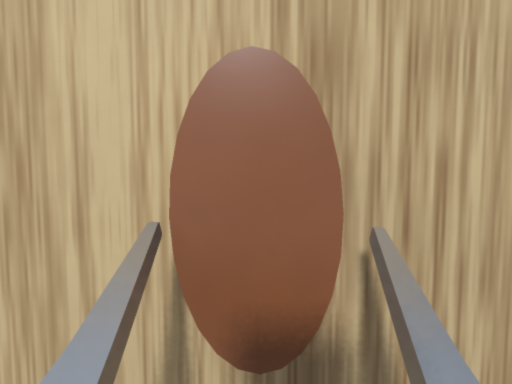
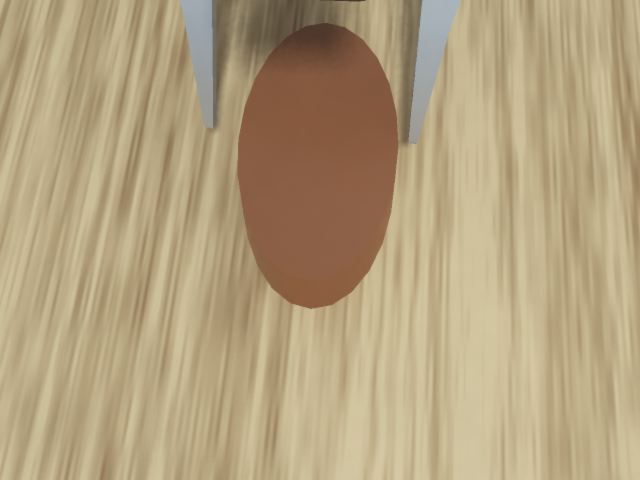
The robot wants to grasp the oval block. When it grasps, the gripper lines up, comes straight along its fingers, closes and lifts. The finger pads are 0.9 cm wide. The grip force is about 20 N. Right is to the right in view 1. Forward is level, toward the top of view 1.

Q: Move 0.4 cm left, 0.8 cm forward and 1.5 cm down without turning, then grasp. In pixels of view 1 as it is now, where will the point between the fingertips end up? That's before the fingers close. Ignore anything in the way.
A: [255, 207]

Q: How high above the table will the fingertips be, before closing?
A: 1.3 cm

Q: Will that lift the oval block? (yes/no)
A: yes

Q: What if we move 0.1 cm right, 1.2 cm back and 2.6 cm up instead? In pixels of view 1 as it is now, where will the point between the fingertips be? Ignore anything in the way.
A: [266, 278]

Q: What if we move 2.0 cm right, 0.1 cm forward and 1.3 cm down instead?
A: [307, 223]

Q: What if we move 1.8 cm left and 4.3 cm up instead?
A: [202, 256]
